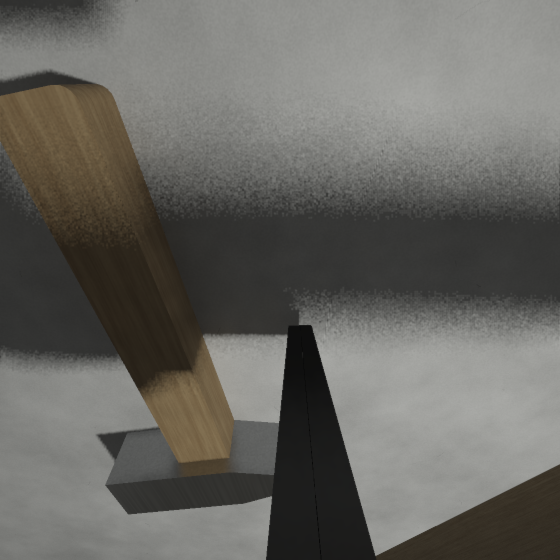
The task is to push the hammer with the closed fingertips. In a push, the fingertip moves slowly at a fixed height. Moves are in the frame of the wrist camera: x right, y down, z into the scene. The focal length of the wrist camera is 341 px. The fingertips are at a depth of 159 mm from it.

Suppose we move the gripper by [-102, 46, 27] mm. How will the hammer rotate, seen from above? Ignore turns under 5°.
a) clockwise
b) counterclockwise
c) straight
b

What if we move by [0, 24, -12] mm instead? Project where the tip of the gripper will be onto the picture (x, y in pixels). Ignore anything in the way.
[301, 396]

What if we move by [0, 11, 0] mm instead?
[300, 359]

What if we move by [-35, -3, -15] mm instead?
[218, 333]

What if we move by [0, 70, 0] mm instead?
[299, 485]
